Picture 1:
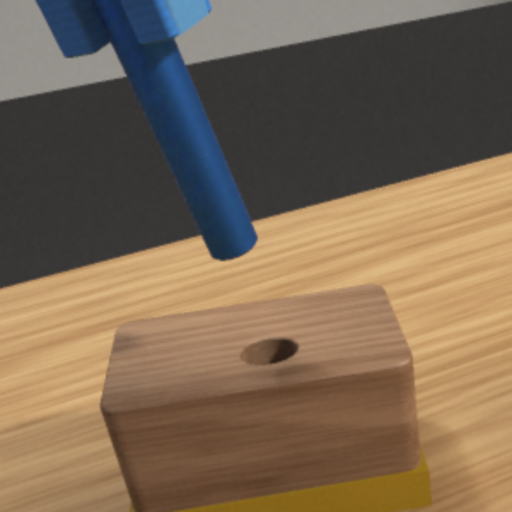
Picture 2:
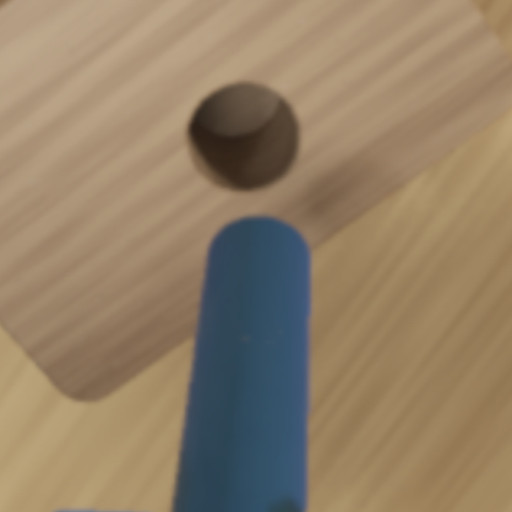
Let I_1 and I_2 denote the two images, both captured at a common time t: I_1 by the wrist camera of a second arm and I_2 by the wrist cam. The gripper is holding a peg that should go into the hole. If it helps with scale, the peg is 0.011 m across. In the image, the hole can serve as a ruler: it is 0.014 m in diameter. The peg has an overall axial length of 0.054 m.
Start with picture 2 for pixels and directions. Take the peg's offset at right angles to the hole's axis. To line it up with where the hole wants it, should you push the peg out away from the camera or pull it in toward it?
Pull in
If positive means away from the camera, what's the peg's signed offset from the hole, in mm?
+5 mm
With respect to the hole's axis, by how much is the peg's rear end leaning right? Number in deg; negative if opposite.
-8
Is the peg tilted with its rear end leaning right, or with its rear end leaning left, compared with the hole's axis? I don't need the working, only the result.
left
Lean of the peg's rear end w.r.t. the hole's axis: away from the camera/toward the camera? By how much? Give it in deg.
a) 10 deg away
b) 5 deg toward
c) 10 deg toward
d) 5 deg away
a
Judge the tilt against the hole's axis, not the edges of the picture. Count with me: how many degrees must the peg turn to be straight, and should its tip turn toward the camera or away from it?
10 degrees, away from the camera.
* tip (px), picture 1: [235, 248]
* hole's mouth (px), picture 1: [268, 350]
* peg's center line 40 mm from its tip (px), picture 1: [150, 58]
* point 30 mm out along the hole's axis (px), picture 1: [245, 227]
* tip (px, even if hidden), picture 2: [259, 256]
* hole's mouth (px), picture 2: [243, 138]
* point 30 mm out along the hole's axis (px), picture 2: [260, 221]
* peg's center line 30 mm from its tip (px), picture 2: [244, 445]
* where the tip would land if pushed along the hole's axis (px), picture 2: [243, 177]
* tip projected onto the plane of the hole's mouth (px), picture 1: [257, 359]
